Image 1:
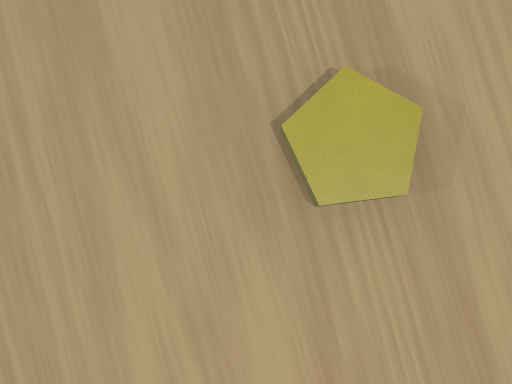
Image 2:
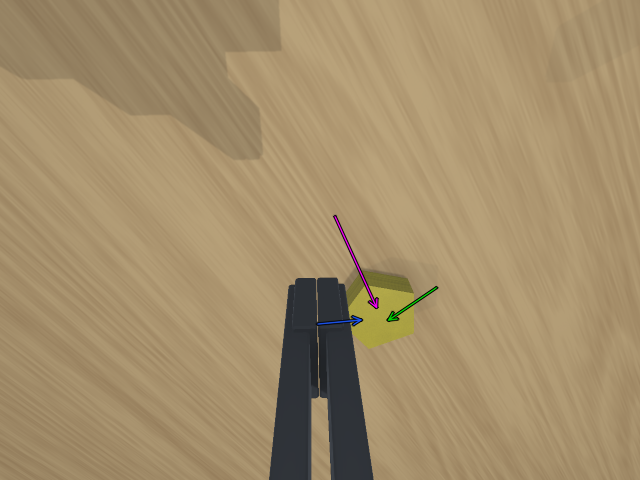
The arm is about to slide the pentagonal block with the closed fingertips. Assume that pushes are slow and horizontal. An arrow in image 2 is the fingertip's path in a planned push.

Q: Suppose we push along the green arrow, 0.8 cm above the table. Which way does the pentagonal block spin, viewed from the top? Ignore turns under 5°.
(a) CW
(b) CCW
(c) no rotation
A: a
